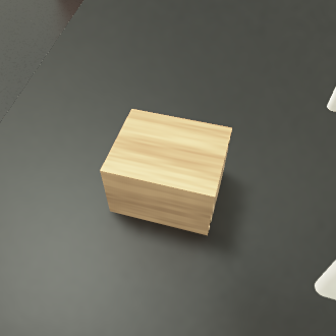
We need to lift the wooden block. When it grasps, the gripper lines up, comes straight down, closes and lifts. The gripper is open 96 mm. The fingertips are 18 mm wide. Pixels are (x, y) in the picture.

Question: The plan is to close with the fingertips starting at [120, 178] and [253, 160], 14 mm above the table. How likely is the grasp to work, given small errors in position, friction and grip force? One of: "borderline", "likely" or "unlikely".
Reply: unlikely
